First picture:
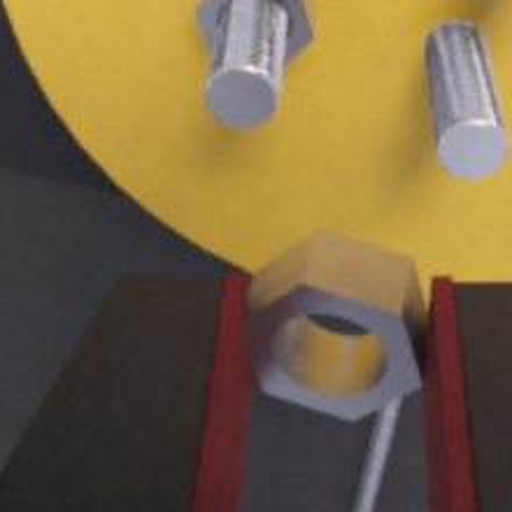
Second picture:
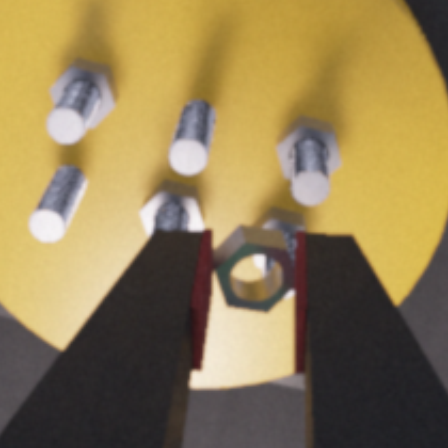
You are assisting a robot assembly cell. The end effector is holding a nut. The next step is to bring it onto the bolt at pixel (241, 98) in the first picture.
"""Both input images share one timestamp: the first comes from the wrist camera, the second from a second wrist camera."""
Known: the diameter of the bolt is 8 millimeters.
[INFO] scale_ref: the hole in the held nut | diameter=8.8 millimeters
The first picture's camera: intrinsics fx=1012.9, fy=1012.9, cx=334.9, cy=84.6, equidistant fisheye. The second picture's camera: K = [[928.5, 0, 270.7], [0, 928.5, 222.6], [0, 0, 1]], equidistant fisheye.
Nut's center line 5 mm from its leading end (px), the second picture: [255, 273]
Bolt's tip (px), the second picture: [310, 188]
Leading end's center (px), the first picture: [345, 296]
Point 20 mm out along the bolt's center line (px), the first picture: [220, 219]
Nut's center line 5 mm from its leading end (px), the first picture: [333, 340]
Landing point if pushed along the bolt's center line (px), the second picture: [256, 186]
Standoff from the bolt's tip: 29.4 mm
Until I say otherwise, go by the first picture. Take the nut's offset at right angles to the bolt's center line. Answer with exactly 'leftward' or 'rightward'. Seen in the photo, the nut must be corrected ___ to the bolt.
leftward
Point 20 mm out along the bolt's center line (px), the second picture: [313, 235]
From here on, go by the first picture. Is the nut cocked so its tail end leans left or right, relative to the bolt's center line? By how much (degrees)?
Left, 10°
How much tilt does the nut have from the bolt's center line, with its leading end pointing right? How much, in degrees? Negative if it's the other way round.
10
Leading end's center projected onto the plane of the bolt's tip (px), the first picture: [347, 102]
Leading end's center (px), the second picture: [251, 258]
